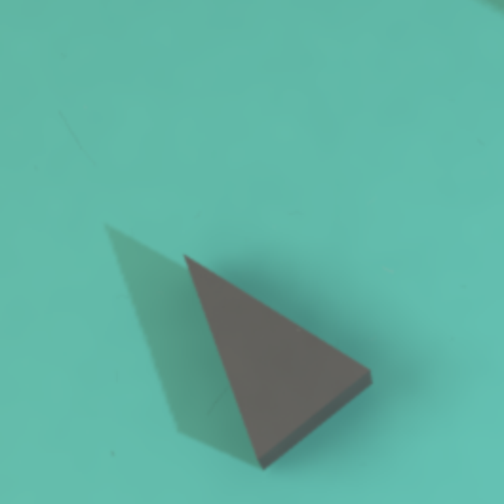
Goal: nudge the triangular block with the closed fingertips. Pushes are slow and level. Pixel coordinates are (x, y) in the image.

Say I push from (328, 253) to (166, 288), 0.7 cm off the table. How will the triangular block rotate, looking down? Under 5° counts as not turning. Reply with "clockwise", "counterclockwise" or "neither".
counterclockwise
